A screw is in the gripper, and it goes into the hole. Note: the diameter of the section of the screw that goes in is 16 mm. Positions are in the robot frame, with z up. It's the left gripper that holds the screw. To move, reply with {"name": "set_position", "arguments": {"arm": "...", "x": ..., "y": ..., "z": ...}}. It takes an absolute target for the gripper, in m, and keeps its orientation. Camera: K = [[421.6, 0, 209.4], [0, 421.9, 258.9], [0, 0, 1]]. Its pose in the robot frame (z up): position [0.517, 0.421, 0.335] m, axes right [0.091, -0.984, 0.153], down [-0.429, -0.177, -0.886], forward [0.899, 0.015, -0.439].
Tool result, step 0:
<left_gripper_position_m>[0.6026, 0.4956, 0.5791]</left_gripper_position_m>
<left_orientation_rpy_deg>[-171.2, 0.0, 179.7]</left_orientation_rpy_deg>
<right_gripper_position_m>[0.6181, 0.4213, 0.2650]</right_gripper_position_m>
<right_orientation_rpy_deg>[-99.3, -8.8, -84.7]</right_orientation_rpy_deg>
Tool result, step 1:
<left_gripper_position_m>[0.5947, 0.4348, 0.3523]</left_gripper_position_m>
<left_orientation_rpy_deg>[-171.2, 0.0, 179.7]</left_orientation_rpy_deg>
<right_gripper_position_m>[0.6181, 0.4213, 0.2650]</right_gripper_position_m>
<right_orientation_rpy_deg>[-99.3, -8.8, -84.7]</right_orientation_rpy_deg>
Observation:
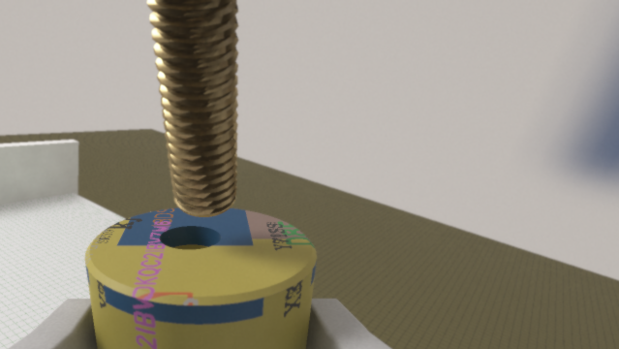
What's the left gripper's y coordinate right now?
0.4348
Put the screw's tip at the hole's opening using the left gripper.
{"name": "set_position", "arguments": {"arm": "left", "x": 0.5975, "y": 0.4373, "z": 0.3397}}
